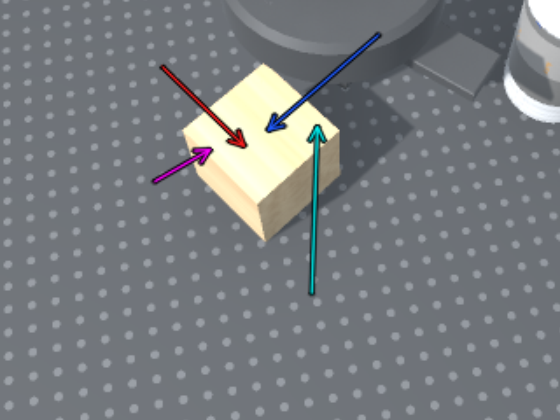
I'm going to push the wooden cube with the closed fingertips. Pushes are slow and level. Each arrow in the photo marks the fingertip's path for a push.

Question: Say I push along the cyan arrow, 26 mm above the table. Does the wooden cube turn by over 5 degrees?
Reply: Yes.
